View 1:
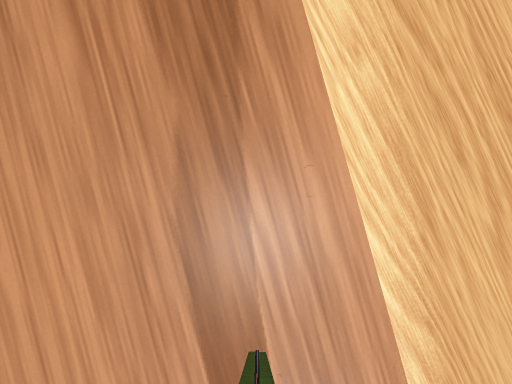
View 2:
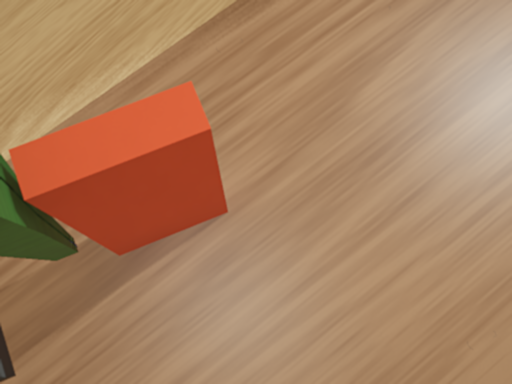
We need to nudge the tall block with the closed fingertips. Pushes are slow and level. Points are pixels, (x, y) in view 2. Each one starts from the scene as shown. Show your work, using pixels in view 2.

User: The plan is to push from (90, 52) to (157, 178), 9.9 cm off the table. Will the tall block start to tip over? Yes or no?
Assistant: Center of mass: (146, 189)
The push is 9.9 cm up, and the edge of the base is 0.7 cm past the center of mass.
Tipping takes table friction over about 0.1, and most tables have more.
Answer: Yes

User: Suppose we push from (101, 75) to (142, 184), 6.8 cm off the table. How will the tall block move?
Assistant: Center of mass: (146, 189)
The push is 6.8 cm up, and the edge of the base is 0.7 cm past the center of mass.
Tipping takes table friction over about 0.1, and most tables have more.
Answer: It starts to tip over.
